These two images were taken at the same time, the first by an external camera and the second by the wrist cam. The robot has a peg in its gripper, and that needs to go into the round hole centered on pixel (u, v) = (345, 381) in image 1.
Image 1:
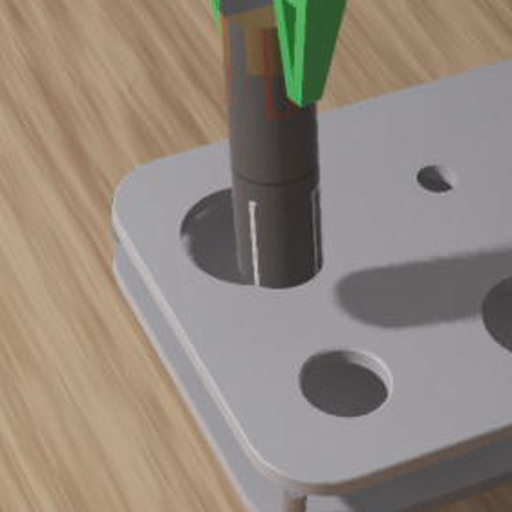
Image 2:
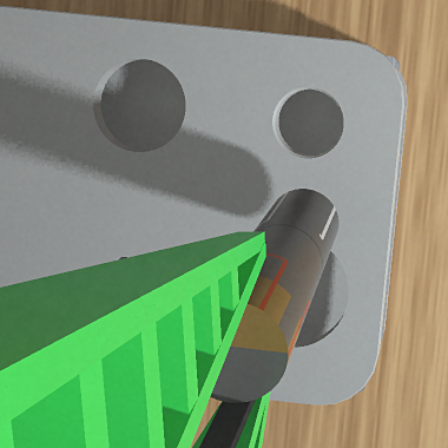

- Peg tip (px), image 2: (303, 222)
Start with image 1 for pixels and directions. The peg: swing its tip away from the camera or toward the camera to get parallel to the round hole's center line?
Away
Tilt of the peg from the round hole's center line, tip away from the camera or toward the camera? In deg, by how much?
Toward, 6°
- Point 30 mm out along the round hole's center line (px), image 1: (356, 281)
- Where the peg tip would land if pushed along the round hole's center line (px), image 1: (277, 307)
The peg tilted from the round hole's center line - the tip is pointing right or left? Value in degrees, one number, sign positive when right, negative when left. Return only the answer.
+6
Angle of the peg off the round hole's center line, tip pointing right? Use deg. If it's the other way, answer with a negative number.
+6
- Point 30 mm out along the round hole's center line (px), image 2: (282, 129)
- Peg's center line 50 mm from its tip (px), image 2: (254, 313)
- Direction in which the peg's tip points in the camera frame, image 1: [0.06, 0.78, 0.63]
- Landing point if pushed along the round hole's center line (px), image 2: (314, 212)
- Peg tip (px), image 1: (280, 261)
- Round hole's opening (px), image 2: (308, 122)
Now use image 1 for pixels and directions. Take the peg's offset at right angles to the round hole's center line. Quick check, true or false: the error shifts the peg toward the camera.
False
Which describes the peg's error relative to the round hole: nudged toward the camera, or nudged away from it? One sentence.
It's nudged away from the camera.
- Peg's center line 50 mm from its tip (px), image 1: (269, 62)
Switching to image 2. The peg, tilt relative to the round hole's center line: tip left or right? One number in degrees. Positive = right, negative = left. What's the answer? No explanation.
-1
